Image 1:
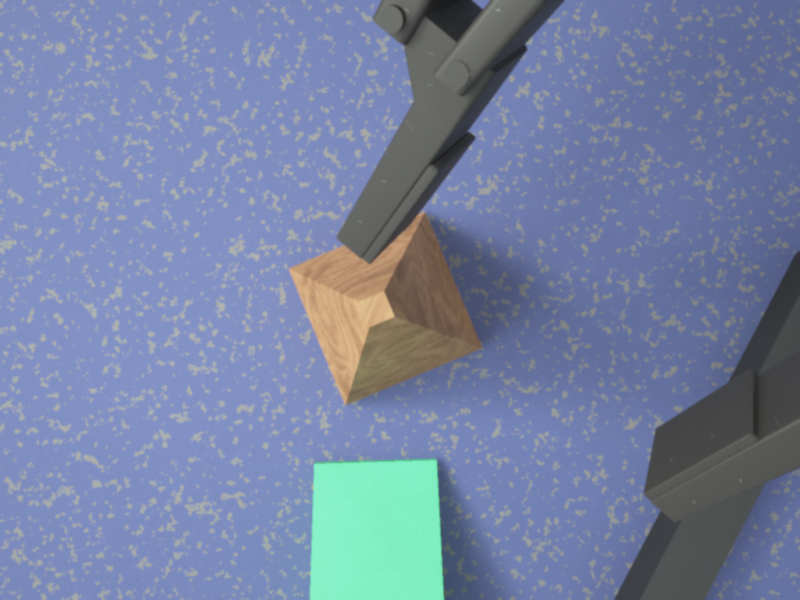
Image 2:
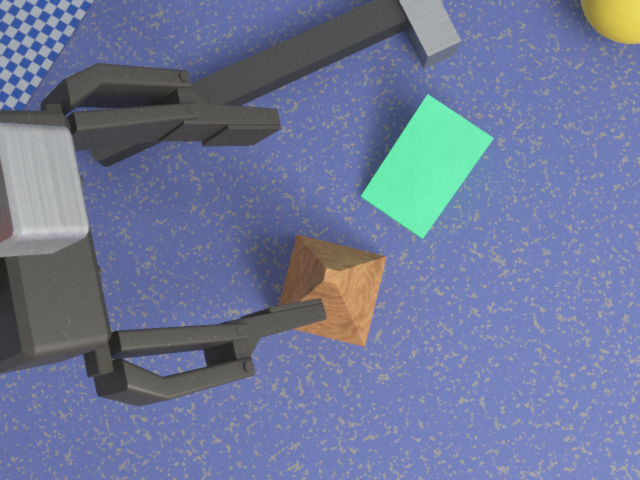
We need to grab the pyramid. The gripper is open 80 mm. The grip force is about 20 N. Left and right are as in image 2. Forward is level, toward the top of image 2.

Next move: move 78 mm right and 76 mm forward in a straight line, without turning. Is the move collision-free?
No
